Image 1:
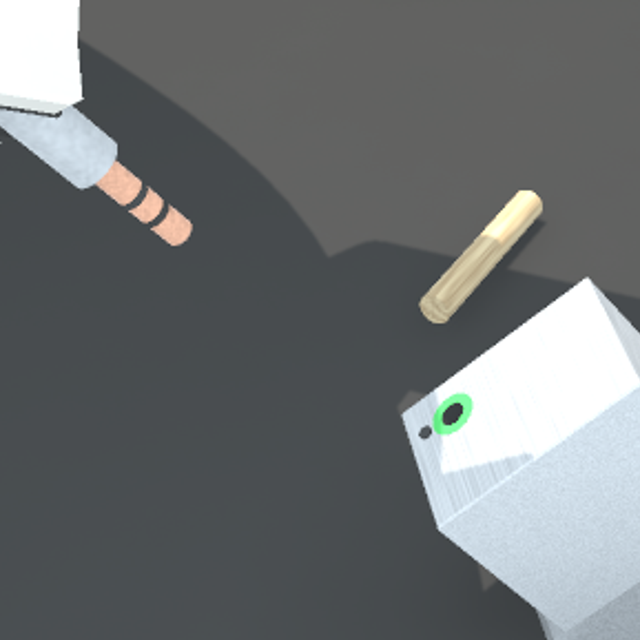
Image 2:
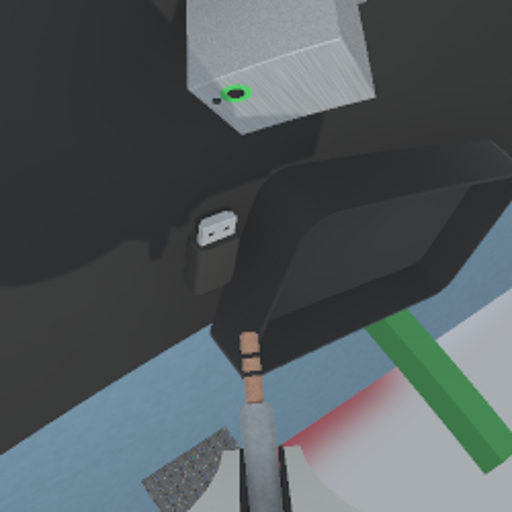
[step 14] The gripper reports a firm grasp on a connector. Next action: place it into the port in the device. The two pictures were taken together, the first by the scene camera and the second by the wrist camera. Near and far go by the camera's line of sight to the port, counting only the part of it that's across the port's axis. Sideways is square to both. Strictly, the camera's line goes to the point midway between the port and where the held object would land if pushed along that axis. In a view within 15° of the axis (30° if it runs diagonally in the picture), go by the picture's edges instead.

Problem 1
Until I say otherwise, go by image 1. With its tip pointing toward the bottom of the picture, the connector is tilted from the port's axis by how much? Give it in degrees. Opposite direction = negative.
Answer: -1

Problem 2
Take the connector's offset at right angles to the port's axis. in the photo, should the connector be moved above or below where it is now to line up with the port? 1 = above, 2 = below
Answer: 1

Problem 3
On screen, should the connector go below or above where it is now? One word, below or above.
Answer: above

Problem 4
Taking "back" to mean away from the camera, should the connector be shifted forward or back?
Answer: back

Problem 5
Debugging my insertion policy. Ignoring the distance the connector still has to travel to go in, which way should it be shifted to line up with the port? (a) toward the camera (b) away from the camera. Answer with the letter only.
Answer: b

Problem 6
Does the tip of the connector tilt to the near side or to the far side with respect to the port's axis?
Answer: Far side

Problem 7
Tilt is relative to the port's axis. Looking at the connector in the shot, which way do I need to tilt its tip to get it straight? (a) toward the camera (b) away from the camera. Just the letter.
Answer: a
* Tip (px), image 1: [183, 235]
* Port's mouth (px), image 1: [452, 414]
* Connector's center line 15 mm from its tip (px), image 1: [89, 159]
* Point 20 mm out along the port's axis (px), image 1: [363, 334]
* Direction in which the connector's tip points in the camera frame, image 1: [0.57, 0.50, 0.65]
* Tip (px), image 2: [248, 332]
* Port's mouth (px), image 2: [236, 93]
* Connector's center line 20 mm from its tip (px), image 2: [258, 434]
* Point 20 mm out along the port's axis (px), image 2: [241, 174]
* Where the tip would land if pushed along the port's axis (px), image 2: [232, 109]
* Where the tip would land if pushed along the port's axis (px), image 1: [439, 455]
